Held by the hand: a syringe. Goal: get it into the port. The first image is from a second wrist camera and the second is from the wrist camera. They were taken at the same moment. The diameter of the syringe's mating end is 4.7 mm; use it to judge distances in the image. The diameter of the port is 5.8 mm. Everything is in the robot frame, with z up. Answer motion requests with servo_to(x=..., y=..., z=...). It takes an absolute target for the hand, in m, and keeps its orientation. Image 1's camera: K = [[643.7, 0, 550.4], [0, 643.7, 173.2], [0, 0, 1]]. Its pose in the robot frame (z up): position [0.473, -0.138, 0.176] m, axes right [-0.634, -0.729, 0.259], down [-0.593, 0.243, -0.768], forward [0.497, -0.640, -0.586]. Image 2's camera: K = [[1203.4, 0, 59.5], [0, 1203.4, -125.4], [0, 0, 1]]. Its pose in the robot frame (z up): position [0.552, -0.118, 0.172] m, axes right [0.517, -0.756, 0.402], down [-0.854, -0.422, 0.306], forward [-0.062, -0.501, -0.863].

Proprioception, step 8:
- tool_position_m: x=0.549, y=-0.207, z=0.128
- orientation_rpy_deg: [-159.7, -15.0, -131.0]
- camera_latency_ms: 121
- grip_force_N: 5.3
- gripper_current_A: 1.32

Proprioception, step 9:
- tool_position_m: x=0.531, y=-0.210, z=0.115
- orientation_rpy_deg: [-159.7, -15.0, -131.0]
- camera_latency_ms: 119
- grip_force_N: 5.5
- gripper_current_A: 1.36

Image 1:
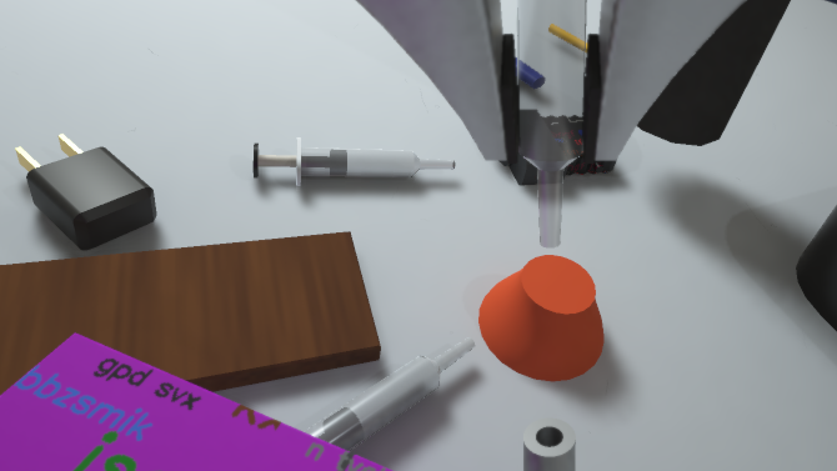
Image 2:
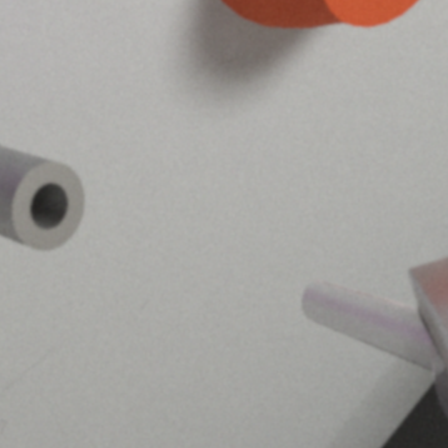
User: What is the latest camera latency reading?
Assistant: 119 ms

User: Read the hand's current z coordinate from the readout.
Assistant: 0.115 m

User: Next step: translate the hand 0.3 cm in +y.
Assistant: servo_to(x=0.531, y=-0.207, z=0.115)

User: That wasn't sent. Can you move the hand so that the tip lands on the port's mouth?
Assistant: servo_to(x=0.514, y=-0.210, z=0.073)

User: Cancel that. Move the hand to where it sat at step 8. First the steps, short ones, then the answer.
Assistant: Now at x=0.531, y=-0.210, z=0.115
Move by x=0.018, y=0.003, z=0.013
x: 0.531 + 0.018 = 0.549
y: -0.210 + 0.003 = -0.207
z: 0.115 + 0.013 = 0.128
Final answer: servo_to(x=0.549, y=-0.207, z=0.128)
